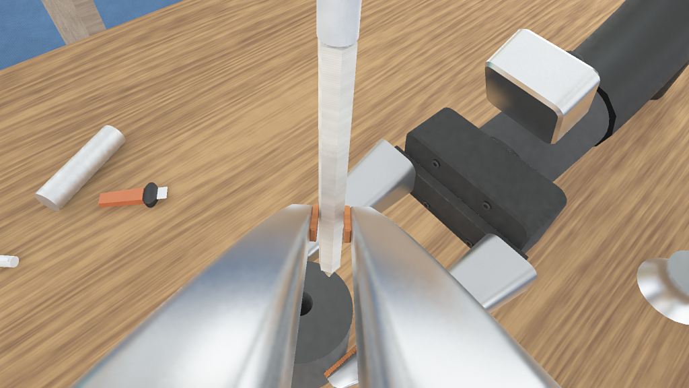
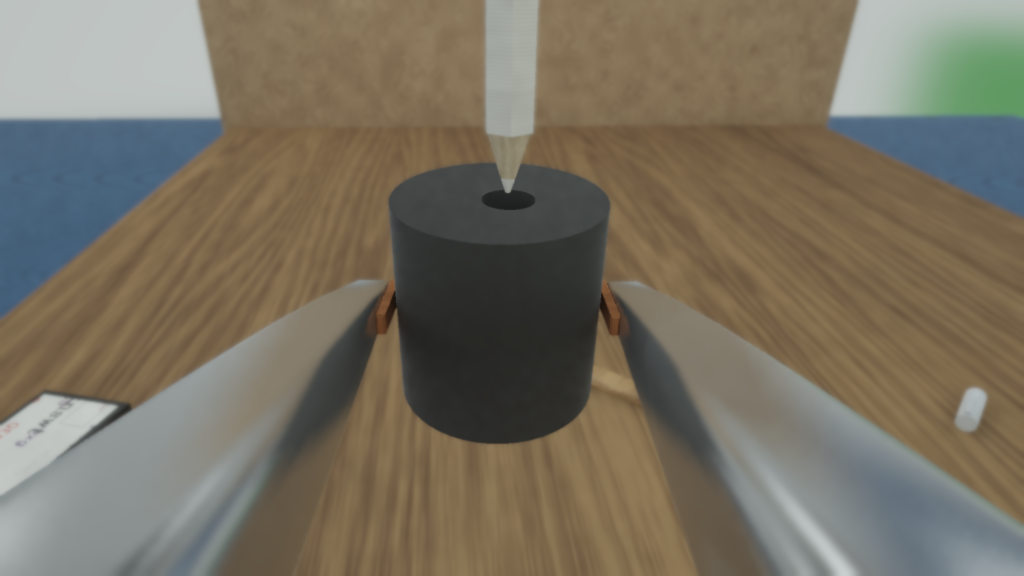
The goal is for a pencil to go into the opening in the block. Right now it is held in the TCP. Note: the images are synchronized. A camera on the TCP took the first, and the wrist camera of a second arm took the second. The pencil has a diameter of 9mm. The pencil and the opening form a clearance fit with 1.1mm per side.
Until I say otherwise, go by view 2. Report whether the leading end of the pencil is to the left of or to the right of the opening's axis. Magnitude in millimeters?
0.2 mm left

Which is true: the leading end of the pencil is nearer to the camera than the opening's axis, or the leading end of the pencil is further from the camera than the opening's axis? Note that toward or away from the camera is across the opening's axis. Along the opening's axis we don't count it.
Nearer

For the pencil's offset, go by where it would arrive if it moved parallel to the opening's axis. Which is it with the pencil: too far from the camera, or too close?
Too close to the camera, 15.4 mm.
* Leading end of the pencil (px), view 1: (329, 276)
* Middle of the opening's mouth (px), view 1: (299, 303)
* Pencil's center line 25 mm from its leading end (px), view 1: (330, 246)
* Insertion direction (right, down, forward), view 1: [-0.05, 0.61, 0.79]
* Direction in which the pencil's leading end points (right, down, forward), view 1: [-0.05, 0.61, 0.79]
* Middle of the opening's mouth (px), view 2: (508, 199)
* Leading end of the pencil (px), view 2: (507, 191)
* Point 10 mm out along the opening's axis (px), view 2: (509, 151)
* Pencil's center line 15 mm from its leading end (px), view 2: (509, 106)
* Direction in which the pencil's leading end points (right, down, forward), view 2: [-0.02, 0.87, 0.49]
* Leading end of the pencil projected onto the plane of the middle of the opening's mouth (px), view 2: (507, 230)
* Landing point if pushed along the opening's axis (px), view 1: (328, 283)

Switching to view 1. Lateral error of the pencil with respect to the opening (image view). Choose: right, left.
Right

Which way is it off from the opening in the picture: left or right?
Right
